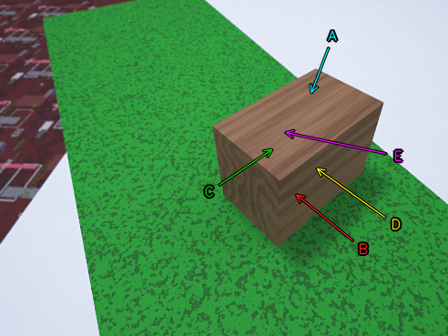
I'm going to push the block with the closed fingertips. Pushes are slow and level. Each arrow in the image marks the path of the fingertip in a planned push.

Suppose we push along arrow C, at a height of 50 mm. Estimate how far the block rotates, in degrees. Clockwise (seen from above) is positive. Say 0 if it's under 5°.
0

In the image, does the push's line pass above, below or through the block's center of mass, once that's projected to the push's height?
Through it
